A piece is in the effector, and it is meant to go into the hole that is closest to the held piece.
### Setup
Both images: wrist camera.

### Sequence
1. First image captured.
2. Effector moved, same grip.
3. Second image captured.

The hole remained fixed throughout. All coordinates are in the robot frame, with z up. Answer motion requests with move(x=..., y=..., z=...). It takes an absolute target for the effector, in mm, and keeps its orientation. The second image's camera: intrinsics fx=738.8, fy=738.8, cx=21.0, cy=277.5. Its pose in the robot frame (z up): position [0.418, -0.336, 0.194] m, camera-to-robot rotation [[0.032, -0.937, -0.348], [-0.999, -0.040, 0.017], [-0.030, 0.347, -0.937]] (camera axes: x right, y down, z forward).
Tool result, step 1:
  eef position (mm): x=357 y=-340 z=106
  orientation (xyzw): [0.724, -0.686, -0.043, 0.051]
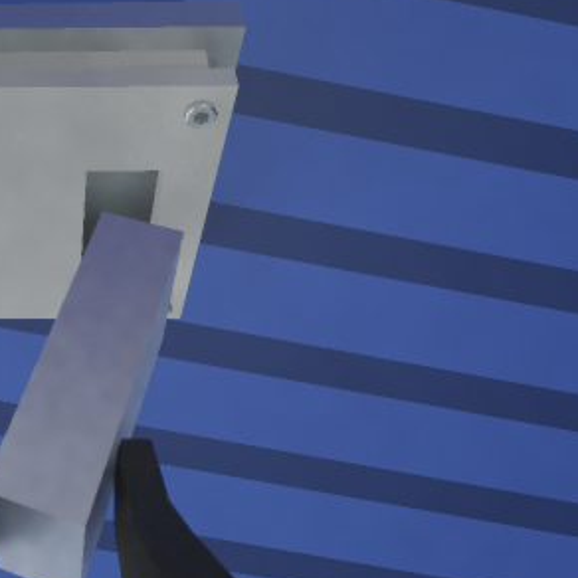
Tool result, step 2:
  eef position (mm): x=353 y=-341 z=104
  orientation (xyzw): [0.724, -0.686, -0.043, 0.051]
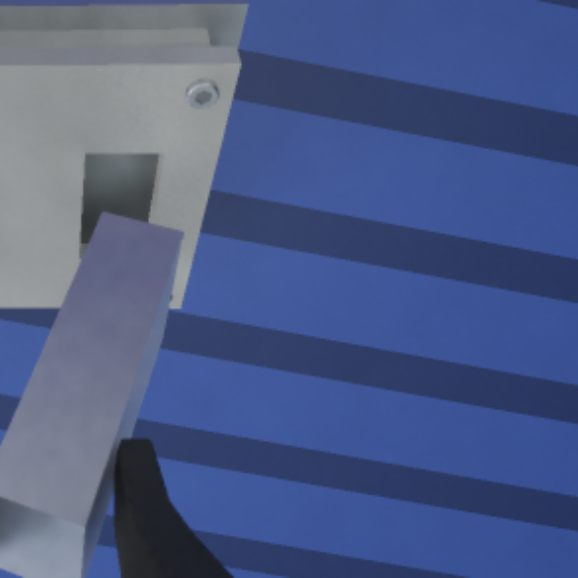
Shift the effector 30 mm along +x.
move(x=383, y=-341, z=104)
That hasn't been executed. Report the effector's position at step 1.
x=357 y=-340 z=106
